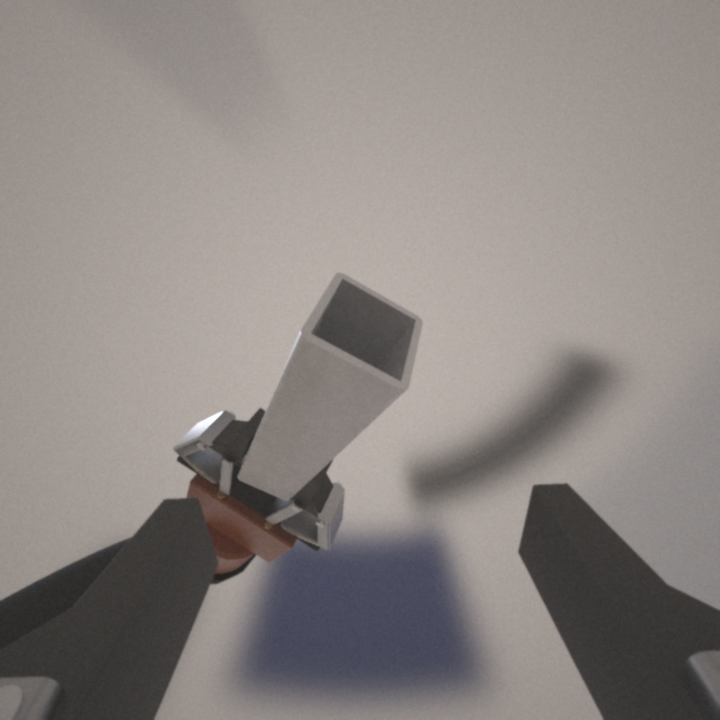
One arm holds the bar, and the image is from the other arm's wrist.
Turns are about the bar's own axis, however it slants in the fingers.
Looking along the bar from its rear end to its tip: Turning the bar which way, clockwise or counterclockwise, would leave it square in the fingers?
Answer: Counterclockwise
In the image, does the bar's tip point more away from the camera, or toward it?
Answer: Toward
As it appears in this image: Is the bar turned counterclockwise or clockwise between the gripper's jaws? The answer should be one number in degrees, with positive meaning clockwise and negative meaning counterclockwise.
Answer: -8
